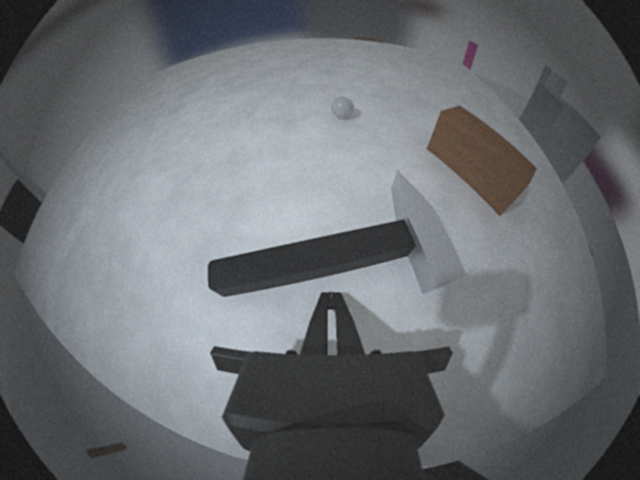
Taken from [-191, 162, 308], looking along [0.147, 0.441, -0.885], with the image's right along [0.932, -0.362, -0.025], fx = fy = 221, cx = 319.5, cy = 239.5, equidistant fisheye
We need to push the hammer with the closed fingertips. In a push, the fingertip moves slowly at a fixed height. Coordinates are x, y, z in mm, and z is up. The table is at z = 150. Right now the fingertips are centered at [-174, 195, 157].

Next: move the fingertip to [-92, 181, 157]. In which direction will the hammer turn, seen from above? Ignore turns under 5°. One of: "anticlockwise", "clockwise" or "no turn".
anticlockwise
